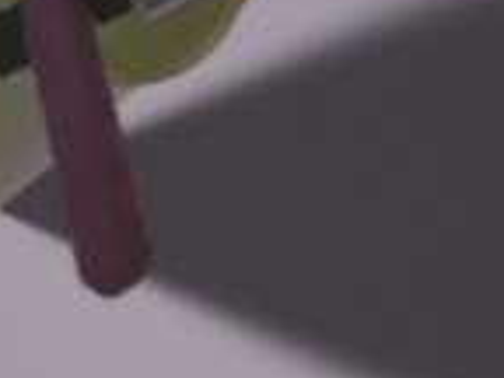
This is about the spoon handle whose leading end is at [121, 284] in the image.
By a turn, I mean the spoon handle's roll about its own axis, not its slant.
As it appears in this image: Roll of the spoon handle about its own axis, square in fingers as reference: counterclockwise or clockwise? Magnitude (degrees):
counterclockwise, 16°
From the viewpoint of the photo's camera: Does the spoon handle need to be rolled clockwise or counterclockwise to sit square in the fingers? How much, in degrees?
clockwise, 16°
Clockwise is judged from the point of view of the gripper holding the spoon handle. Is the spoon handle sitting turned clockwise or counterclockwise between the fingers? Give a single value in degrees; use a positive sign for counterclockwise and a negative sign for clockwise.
-16
